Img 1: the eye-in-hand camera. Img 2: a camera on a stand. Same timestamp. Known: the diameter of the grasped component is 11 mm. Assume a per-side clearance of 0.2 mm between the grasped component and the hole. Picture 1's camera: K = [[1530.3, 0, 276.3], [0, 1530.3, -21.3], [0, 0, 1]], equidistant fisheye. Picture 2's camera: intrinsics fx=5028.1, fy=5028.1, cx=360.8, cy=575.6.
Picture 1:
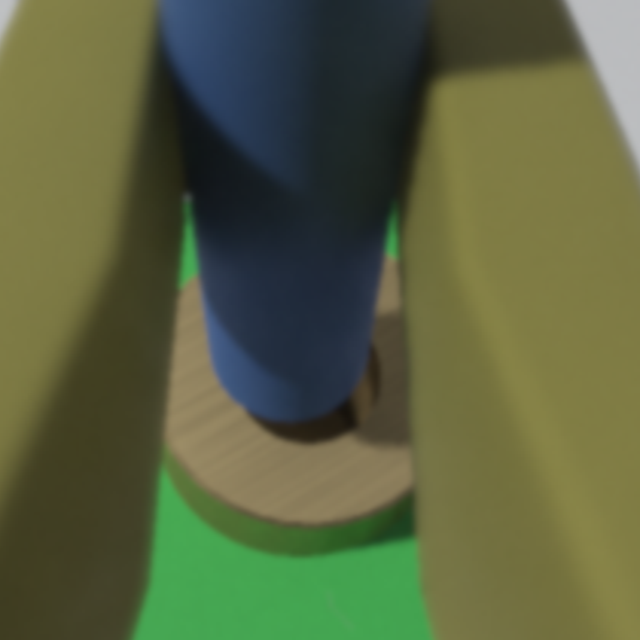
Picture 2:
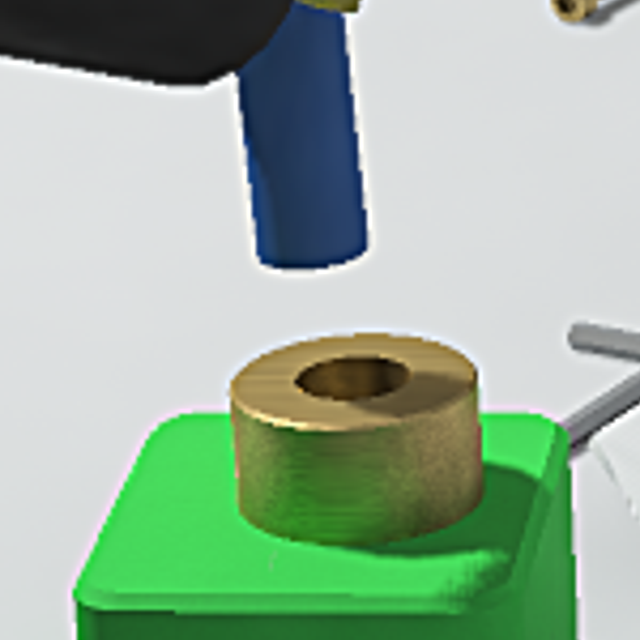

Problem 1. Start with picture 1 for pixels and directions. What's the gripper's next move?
Swing the grasped component's top 2° right, pivoting on its tip. Move the grasped component 1.8 mm right and 2.5 mm away from the camera. Then slide it straight in.
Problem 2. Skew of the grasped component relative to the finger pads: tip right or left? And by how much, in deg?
0°
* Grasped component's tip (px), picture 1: (288, 344)
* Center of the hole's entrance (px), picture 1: (308, 374)
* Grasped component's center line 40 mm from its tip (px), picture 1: (292, 79)
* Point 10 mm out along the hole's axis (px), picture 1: (316, 333)
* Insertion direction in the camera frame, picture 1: [-0.04, 0.53, 0.85]
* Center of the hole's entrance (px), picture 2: (353, 378)
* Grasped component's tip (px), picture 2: (313, 251)
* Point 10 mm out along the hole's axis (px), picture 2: (346, 283)
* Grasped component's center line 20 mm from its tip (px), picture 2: (291, 55)
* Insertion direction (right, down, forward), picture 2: [0.06, 0.91, 0.41]
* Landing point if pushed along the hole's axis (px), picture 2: (322, 380)
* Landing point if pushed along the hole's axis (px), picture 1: (280, 399)
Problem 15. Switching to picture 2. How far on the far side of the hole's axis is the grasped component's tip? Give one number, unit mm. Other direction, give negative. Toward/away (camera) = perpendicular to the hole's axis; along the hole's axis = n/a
-0.1
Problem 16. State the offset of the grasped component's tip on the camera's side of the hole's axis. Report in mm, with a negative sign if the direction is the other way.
0.1
